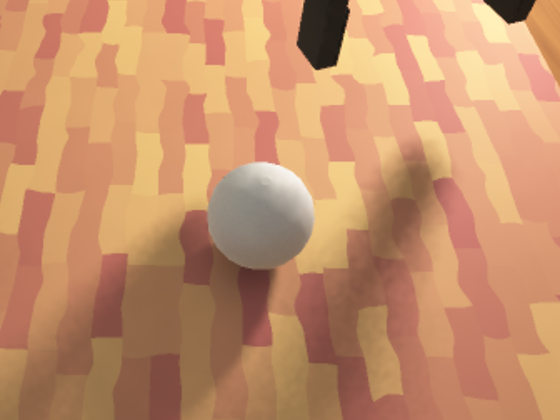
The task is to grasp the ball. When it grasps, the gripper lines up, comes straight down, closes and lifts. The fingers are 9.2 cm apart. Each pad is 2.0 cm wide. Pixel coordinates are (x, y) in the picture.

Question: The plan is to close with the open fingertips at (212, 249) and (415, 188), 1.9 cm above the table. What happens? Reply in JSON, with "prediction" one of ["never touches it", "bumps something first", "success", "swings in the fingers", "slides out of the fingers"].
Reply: {"prediction": "success"}
